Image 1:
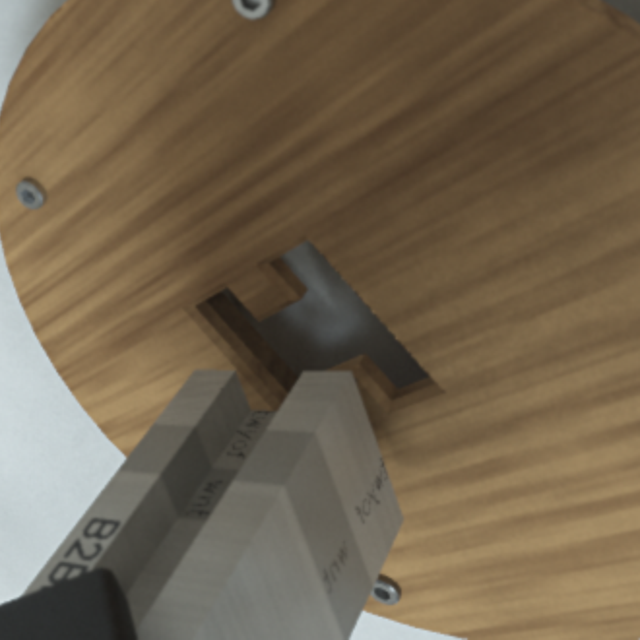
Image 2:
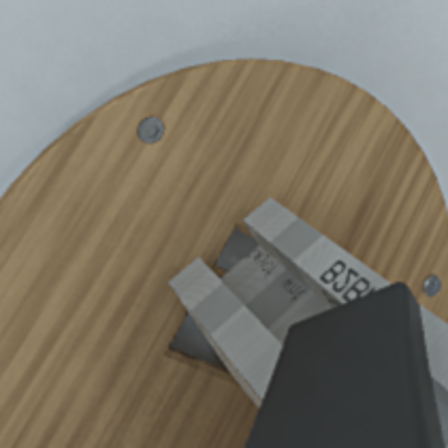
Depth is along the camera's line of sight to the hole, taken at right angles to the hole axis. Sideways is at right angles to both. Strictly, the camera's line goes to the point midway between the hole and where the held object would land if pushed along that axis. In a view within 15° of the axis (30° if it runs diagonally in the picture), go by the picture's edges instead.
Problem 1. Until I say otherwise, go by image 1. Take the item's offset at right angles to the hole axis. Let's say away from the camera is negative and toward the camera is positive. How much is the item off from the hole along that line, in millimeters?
-8 mm
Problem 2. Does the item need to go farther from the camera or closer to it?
Closer to the camera, by 8 mm.
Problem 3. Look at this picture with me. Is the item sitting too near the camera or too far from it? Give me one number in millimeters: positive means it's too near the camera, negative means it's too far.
-8 mm
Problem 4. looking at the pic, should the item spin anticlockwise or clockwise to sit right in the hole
anticlockwise
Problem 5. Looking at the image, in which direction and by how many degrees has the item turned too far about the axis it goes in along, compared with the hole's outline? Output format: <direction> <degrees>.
clockwise 25
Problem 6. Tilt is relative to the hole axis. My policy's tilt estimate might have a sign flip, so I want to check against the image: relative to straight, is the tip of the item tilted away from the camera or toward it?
The tip is tilted away from the camera.
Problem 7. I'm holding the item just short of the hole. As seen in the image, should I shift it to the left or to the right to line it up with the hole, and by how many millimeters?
To the left, 5 mm
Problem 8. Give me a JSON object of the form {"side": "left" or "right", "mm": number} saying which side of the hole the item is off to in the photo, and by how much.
{"side": "right", "mm": 5}
